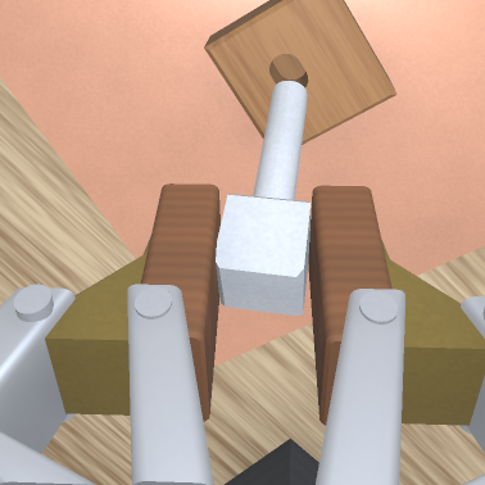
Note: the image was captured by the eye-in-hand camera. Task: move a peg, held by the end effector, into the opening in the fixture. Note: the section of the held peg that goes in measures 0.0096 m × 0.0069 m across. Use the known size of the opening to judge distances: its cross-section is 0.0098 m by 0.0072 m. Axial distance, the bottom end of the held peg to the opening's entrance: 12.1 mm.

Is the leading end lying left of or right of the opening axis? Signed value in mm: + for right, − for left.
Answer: 0.4
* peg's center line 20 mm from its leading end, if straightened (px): (288, 136)

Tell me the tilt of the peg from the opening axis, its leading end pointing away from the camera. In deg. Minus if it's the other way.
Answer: -24

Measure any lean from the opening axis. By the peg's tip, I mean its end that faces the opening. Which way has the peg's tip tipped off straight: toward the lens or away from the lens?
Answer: Toward the lens, by 24°.

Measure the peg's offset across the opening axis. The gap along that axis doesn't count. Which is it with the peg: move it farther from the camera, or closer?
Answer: Move it closer to the camera, 1.3 mm.

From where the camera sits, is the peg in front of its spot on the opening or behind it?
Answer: behind
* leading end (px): (289, 98)
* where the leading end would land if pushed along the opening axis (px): (290, 80)
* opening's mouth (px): (288, 74)

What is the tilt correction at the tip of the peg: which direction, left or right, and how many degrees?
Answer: Left, 5°
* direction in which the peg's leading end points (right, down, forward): [0.17, -0.67, 0.72]

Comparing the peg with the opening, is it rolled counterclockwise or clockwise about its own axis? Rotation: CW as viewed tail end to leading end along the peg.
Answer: clockwise

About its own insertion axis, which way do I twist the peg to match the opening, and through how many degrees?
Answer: Counterclockwise, through 32 degrees.
